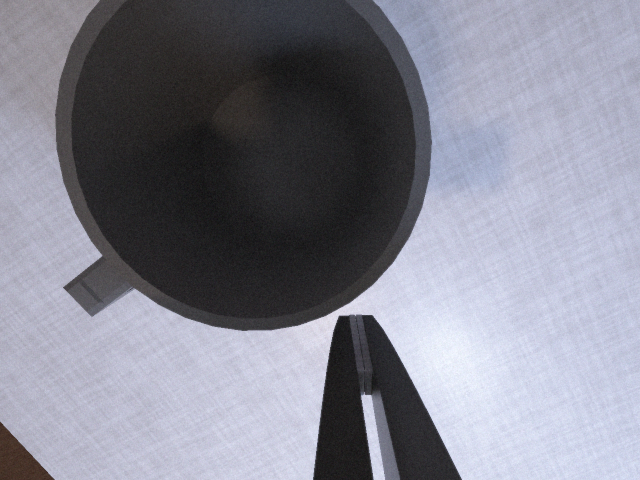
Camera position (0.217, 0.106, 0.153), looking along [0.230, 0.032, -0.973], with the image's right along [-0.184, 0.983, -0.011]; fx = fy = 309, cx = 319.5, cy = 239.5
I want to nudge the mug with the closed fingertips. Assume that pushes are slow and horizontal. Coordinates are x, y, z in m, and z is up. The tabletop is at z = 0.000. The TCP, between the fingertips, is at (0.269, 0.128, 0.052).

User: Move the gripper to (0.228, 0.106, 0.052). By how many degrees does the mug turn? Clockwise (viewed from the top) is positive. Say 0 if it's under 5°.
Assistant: -12
